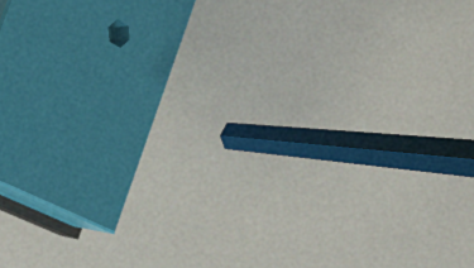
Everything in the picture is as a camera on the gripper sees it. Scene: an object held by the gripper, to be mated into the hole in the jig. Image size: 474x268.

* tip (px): [230, 135]
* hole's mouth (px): [118, 33]
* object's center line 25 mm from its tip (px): [457, 156]

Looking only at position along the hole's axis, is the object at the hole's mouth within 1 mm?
no
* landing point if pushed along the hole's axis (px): [103, 134]
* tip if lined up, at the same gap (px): [249, 10]

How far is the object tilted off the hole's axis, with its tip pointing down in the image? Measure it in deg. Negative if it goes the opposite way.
-3

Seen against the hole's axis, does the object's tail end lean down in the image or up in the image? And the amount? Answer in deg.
down, 3 deg

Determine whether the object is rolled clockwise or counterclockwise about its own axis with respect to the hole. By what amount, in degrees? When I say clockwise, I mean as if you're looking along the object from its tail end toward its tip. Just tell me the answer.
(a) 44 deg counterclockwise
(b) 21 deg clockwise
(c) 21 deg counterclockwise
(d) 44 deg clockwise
c

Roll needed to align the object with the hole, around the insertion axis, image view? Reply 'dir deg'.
cw 21

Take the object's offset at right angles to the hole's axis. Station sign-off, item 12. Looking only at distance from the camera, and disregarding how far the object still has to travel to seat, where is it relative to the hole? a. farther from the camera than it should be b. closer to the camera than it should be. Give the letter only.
b

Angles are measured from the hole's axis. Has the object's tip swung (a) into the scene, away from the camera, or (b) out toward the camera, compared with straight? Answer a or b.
a

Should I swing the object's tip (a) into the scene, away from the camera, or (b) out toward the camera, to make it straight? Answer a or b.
b
